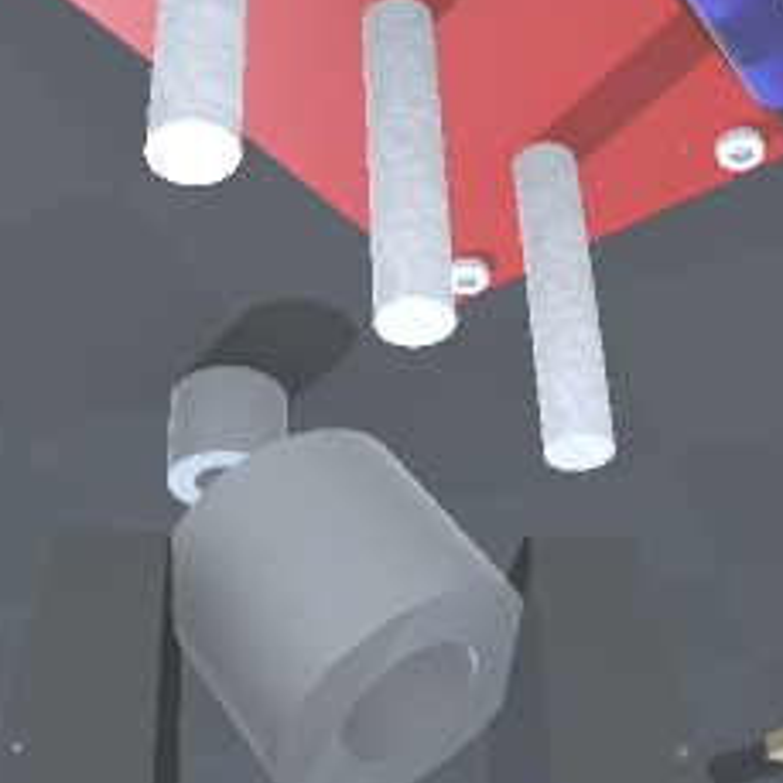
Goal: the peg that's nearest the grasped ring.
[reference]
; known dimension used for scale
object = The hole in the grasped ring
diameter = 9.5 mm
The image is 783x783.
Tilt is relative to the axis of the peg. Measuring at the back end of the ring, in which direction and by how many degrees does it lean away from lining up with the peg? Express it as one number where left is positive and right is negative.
-29.7°

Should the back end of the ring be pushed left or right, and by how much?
Left, 29.7°

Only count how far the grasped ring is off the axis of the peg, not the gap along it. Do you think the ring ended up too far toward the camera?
Yes

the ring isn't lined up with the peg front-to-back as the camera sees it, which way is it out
forward, toward the camera

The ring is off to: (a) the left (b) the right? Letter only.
b

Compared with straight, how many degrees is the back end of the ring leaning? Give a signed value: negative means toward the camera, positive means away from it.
-16.9°

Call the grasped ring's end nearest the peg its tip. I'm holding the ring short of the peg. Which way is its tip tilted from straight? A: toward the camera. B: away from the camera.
B

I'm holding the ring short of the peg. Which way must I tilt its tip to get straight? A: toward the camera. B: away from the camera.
A
